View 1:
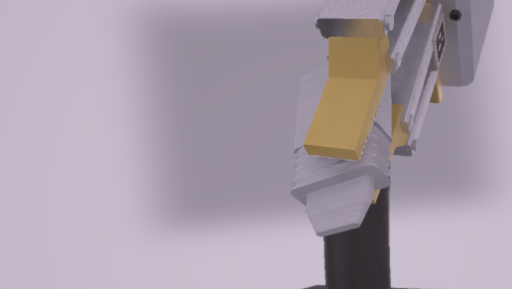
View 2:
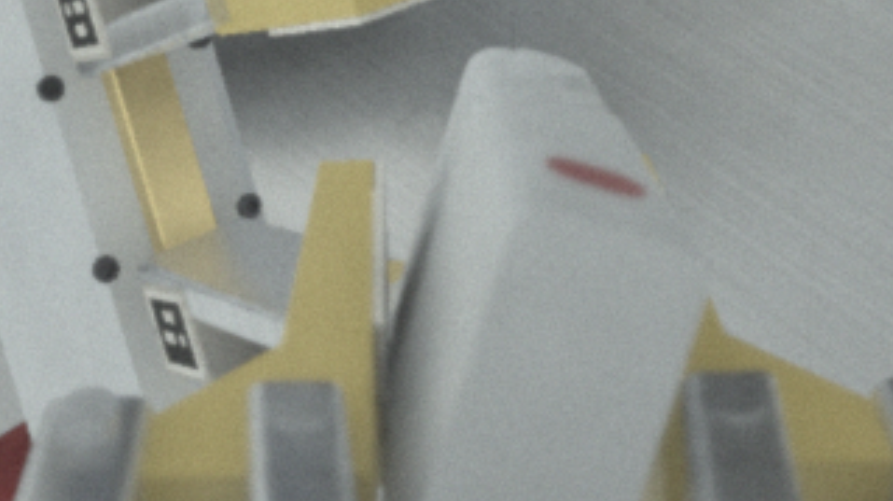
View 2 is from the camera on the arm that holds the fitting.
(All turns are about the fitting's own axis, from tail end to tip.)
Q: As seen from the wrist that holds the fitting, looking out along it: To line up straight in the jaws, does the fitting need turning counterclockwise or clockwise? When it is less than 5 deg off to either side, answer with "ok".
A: Counterclockwise
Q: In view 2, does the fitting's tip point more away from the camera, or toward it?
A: Away
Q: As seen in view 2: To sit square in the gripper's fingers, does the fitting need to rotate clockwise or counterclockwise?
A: Counterclockwise
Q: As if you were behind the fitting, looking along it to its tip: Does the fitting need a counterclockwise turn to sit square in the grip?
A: Yes
